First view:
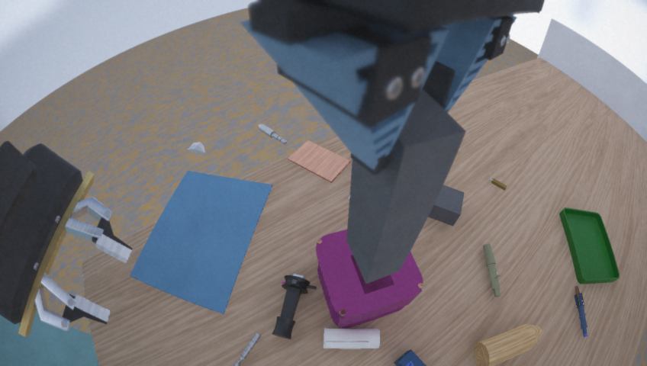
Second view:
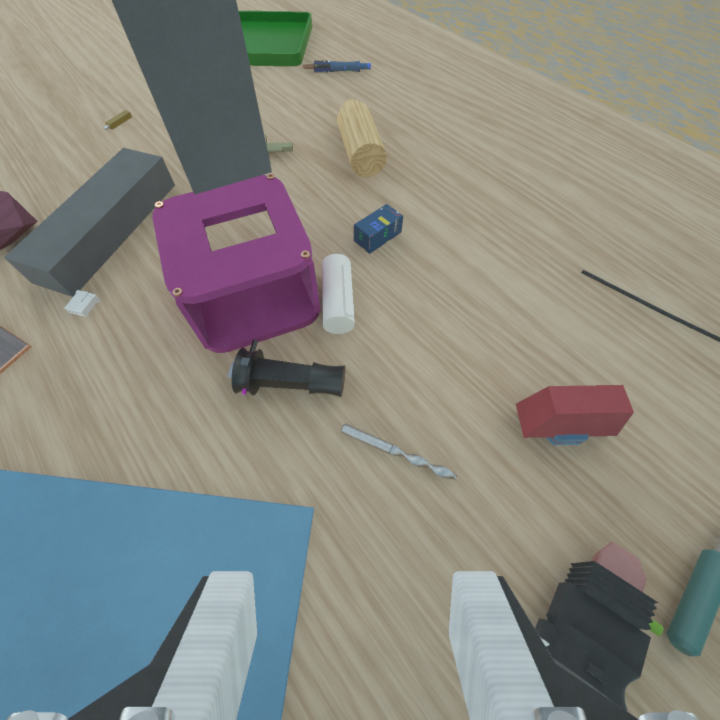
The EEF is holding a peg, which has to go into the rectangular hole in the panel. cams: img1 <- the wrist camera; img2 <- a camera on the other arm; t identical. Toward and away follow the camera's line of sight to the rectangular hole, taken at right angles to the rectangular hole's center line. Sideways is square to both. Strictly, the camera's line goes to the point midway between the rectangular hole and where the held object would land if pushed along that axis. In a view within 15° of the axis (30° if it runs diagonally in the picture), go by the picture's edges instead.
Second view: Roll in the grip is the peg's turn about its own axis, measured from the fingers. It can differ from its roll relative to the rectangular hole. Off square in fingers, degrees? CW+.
+22°
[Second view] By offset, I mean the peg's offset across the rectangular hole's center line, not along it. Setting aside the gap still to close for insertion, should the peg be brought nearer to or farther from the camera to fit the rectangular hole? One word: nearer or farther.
farther
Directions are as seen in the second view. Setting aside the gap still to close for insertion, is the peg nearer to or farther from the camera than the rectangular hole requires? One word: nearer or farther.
nearer
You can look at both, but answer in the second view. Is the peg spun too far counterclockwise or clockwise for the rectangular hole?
Counterclockwise
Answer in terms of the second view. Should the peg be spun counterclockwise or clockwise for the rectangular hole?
Clockwise
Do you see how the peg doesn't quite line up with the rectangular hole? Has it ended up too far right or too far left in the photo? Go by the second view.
It's ended up too far right.
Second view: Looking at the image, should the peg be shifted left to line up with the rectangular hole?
Yes
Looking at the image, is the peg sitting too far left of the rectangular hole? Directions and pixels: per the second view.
No
